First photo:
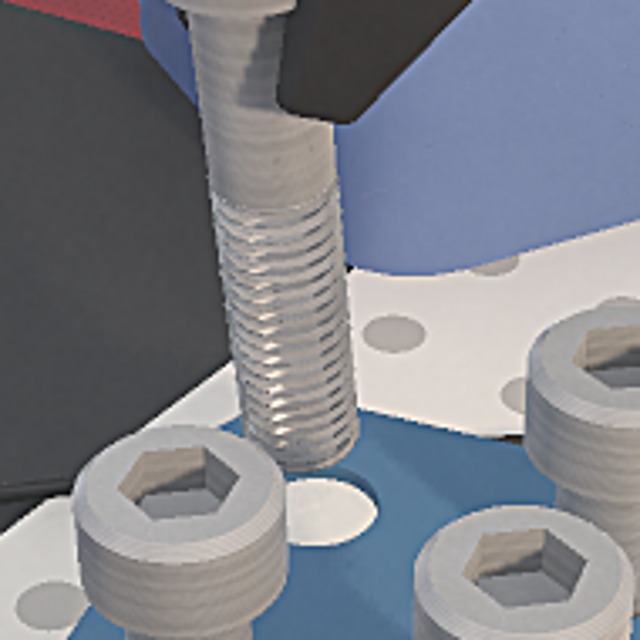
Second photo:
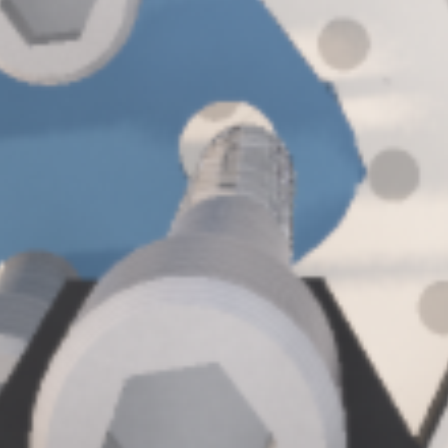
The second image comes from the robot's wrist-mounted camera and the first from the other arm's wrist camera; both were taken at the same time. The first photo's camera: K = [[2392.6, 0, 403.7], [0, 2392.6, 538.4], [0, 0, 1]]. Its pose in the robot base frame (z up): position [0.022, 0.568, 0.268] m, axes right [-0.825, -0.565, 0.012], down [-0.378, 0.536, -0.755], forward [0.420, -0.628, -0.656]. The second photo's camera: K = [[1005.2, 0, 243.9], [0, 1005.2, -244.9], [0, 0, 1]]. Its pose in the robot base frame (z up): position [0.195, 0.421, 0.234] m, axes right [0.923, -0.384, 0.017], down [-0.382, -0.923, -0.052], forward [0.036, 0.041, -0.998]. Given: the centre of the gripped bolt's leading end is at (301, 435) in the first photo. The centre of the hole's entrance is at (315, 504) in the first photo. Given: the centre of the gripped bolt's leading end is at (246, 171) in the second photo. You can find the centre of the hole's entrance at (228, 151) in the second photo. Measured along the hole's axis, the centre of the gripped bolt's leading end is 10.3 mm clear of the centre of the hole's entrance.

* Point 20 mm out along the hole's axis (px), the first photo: (313, 389)
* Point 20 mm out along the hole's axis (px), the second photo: (229, 195)
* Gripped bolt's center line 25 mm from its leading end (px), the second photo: (237, 214)
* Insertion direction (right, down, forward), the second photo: [-0.02, 0.05, 1.00]
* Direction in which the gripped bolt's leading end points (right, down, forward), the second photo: [0.05, 0.17, 0.98]
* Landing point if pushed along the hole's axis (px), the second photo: (245, 150)
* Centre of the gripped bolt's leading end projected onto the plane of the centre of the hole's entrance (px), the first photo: (302, 493)

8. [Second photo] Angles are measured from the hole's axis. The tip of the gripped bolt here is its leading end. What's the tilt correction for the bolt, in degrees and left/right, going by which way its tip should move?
4° left

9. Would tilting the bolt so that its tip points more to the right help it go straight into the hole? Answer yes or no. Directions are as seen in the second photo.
no

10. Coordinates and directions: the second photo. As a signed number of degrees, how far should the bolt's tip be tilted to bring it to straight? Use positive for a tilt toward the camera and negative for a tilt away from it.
+7°

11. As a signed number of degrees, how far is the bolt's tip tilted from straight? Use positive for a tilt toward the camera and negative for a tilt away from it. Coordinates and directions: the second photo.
-7°

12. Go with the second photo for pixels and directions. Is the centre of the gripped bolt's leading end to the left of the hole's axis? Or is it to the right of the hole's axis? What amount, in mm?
Right, 3.0 mm

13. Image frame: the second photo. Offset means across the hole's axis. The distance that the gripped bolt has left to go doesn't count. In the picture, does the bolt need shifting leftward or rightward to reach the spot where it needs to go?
It needs shifting leftward.

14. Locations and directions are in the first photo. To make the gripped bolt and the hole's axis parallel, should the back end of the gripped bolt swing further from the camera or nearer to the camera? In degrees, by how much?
Further, 7°

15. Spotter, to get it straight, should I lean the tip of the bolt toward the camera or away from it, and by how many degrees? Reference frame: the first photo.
Toward the camera, 7°
